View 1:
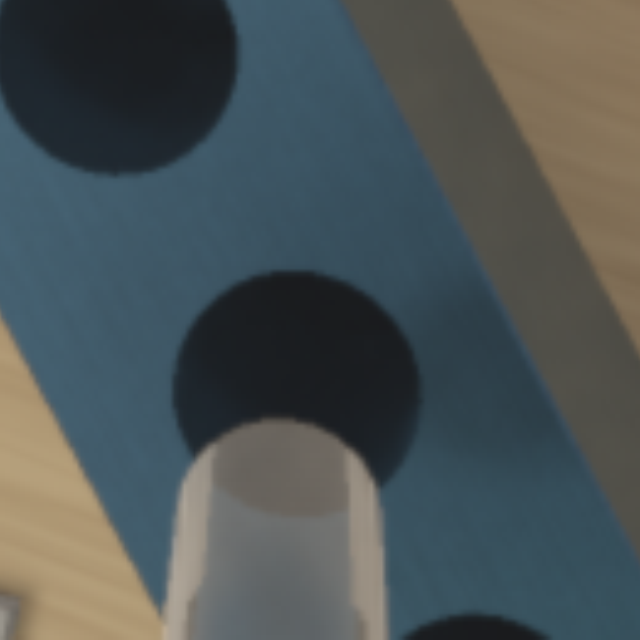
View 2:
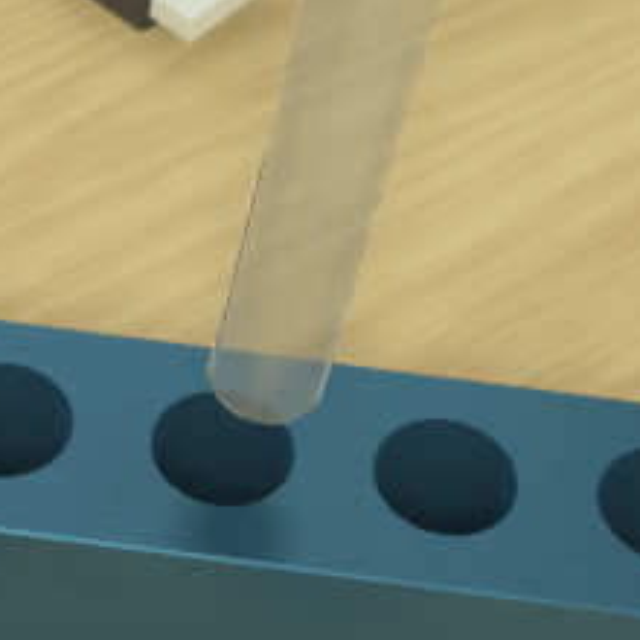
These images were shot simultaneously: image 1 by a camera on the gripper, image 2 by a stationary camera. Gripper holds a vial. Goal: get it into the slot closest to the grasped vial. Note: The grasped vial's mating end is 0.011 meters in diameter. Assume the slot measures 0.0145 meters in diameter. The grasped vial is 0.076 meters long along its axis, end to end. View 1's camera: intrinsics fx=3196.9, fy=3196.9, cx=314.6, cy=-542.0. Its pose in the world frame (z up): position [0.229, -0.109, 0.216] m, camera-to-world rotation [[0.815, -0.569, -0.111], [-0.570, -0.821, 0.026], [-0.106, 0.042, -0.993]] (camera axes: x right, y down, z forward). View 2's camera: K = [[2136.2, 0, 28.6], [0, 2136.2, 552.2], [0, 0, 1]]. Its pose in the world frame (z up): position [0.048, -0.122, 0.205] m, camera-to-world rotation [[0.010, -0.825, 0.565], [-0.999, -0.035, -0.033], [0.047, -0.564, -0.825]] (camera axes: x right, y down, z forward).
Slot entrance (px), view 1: (296, 394)
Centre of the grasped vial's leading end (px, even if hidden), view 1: (278, 515)
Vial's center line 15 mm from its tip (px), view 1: (275, 629)
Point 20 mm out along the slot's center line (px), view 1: (253, 524)
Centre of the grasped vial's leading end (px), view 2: (263, 385)
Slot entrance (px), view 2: (222, 447)
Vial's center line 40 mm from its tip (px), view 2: (360, 41)
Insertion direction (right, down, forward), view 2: [-0.05, 0.56, 0.82]
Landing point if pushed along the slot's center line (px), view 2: (247, 458)
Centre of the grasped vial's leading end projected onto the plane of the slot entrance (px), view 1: (302, 440)
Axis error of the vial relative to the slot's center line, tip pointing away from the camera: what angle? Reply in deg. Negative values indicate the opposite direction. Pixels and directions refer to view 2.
-6
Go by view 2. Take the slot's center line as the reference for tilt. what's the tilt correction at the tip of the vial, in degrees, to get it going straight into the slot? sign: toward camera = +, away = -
-6°
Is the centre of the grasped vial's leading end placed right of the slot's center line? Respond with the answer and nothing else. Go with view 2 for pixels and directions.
Yes
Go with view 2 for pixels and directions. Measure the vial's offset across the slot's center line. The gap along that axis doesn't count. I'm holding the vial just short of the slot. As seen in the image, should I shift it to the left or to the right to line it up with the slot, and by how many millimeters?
To the left, 2.6 mm
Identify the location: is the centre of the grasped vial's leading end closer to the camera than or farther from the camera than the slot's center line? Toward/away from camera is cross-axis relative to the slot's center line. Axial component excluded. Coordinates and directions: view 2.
Closer
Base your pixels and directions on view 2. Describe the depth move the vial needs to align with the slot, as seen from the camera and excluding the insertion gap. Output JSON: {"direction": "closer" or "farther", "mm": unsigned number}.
{"direction": "farther", "mm": 0.8}
